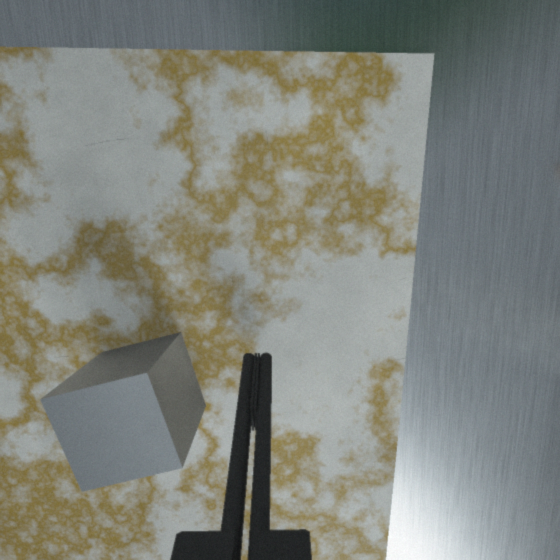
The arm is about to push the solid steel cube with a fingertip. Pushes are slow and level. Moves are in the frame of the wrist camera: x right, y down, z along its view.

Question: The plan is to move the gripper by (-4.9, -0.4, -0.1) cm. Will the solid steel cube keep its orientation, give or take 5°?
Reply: No

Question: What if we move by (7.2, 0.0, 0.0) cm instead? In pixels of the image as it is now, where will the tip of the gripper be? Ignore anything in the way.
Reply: (409, 363)

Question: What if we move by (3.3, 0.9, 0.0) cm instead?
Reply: (325, 382)

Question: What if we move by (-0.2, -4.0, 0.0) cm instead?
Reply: (254, 278)
